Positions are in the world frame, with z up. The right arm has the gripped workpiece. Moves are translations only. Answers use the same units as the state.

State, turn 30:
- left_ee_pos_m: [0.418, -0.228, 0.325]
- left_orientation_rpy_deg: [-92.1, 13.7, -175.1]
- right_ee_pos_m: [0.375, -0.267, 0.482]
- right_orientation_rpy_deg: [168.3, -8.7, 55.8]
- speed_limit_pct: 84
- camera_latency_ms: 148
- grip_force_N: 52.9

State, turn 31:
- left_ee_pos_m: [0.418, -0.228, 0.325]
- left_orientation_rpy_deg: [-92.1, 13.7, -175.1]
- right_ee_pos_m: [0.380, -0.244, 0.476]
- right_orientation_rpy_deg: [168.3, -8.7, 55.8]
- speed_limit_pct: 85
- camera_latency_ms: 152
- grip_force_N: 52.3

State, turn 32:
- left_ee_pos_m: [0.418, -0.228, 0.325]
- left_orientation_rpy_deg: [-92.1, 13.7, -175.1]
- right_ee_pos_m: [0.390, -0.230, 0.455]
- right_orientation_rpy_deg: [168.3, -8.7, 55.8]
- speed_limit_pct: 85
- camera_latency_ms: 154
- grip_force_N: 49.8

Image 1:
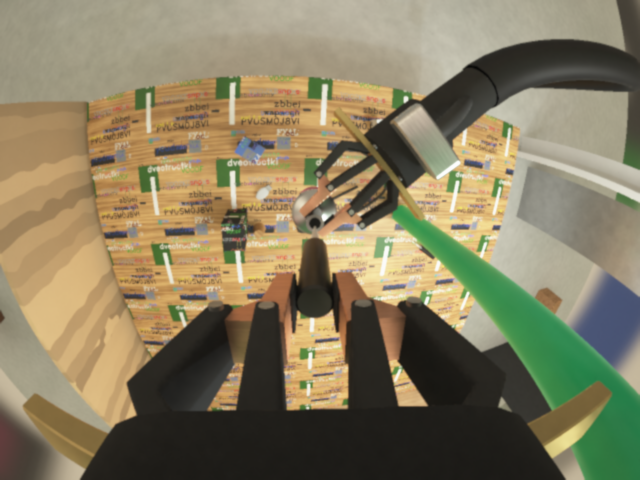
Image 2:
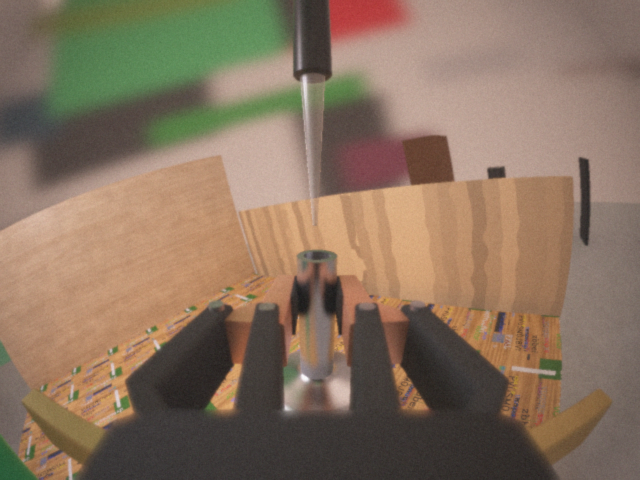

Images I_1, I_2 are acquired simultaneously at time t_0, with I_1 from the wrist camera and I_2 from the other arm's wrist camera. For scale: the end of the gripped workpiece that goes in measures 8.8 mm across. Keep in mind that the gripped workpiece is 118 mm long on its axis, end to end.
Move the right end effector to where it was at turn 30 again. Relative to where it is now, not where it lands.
[-0.015, -0.037, 0.027]
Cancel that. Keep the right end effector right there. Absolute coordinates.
[0.390, -0.230, 0.455]
